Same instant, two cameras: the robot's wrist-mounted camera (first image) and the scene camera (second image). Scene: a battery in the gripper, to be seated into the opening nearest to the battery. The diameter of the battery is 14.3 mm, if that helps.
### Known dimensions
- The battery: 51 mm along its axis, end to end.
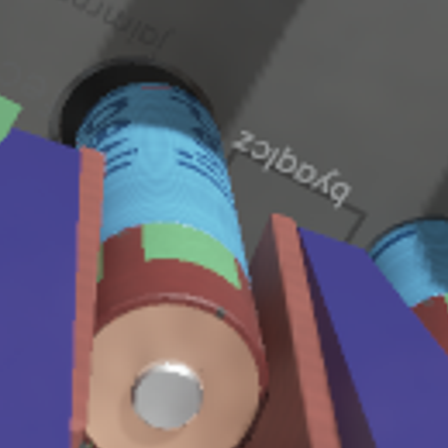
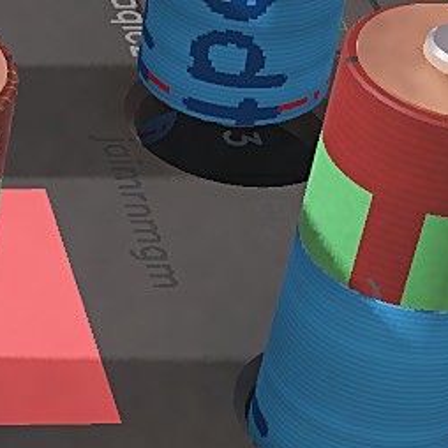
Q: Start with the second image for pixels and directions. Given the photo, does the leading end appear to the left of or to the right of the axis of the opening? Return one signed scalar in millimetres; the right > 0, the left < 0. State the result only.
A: -1.0
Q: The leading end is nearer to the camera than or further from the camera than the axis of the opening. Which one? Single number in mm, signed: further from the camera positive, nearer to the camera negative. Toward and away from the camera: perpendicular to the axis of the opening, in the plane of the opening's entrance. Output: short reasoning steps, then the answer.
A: The second image: leading end at (232, 75), opening at (235, 121)
The first image: leading end at (148, 151), opening at (132, 137)
Let g be the gap along the axis, d the offset away from the second image's camera, and s the offset to the right in the second image
s ≈ -1.0 mm
In the second image it looks 3.3 mm out along the axis: 0.84 g + 0.54 d = 3.3
In the first image it looks 1.6 mm across the axis (right is positive): 0.68 d - 0.73 s = 1.6
Solving: g = 3.1 mm, d = 1.3 mm
=> 1.3
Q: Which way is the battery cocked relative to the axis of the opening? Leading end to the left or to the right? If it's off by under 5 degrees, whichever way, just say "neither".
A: neither
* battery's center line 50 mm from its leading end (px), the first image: (166, 390)
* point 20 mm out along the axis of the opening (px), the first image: (129, 220)
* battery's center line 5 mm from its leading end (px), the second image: (241, 18)
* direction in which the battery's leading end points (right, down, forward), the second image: [-0.01, 0.75, 0.66]
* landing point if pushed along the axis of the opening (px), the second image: (224, 110)
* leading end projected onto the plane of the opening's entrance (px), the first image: (148, 139)
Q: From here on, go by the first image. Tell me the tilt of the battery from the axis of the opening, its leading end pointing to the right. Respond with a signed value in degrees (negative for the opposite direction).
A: -2
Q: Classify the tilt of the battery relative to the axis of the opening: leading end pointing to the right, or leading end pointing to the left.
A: left
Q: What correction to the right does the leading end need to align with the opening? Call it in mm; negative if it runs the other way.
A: -1.6
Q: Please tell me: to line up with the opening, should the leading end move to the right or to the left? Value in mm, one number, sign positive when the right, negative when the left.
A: -1.6
